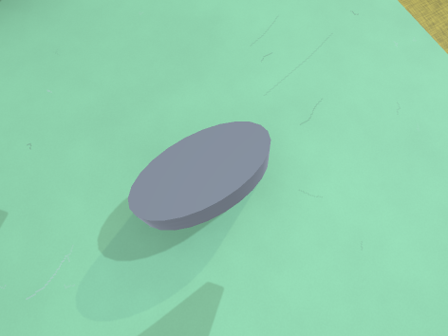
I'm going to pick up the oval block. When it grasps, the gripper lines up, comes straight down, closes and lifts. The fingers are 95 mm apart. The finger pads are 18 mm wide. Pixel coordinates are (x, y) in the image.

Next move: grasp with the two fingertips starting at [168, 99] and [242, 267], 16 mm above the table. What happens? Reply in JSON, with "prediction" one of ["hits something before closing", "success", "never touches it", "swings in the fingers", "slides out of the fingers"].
{"prediction": "success"}
